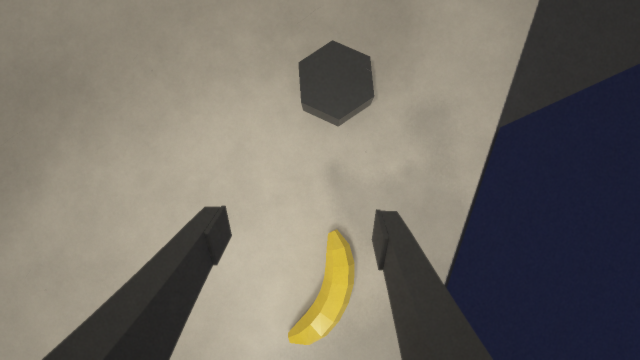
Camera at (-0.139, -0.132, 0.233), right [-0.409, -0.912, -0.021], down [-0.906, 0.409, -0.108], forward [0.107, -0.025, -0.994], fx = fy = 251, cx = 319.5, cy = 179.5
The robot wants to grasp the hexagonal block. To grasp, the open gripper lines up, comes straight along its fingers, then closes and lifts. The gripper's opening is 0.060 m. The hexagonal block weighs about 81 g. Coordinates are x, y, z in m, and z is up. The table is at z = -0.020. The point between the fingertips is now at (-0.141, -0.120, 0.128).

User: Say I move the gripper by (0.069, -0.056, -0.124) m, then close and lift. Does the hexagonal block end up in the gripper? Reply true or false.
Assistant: false

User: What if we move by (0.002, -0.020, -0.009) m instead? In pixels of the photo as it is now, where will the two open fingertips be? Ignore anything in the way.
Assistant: (276, 197) and (409, 200)

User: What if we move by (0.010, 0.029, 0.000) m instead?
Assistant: (157, 227) and (299, 230)

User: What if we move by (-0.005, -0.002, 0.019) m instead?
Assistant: (219, 235) and (396, 240)

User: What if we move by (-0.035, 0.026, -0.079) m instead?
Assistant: (255, 274) and (339, 277)
